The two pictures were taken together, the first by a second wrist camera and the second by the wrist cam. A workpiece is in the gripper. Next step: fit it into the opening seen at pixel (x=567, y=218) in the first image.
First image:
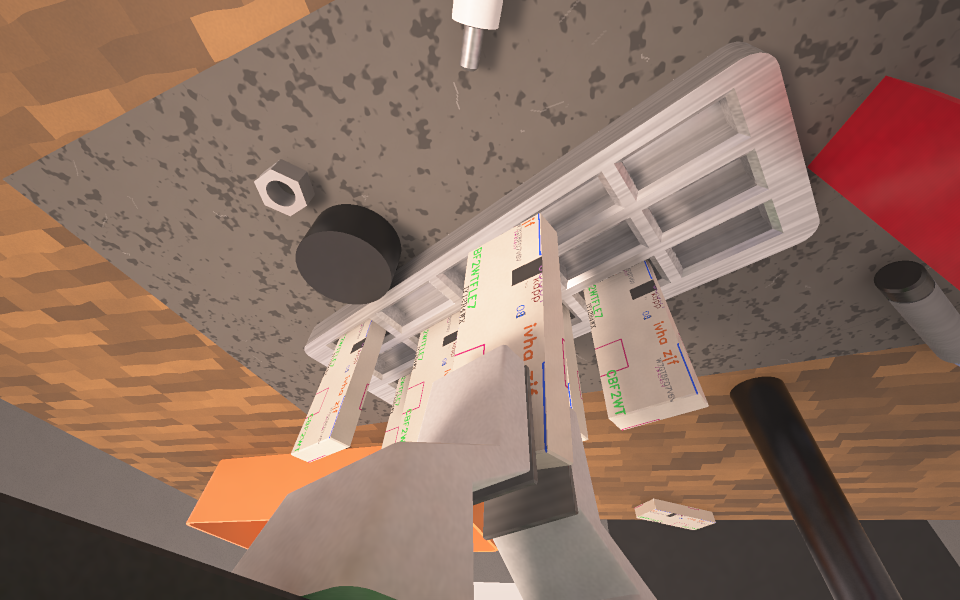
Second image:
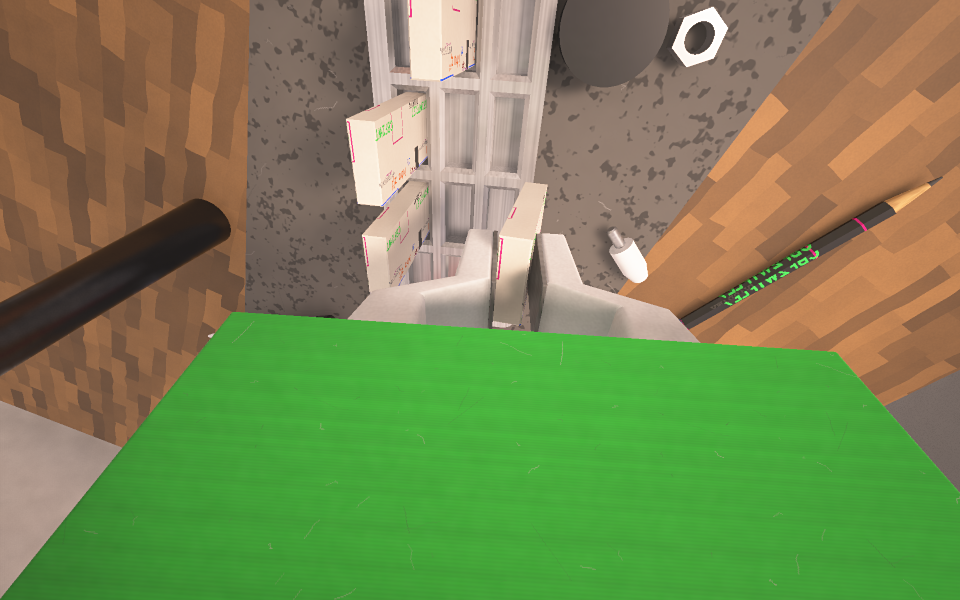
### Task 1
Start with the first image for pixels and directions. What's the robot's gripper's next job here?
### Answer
Tilt the workpiece's rear end 2 degrees right and 7 degrees toward the camera, pivoting on its leading end. Move the workpiece 18.4 mm right and 6.8 mm away from the camera. Then push it straight in.
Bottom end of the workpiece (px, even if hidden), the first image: [511, 242]
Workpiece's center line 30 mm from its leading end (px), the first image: [507, 322]
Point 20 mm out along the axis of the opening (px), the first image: [573, 253]
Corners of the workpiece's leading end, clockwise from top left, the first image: [470, 252], [539, 213], [554, 231], [486, 266]
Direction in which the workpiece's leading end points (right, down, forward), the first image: [0.08, -0.78, 0.62]
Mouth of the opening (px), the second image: [498, 221]
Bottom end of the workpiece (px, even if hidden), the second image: [532, 215]
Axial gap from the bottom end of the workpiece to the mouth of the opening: 19.9 mm
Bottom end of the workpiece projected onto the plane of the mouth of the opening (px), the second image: [532, 198]
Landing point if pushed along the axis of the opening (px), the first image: [511, 207]
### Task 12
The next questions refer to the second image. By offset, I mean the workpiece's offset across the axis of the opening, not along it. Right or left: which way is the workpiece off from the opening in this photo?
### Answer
It's off to the right.
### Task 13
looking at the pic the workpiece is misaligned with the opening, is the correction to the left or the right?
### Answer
to the left
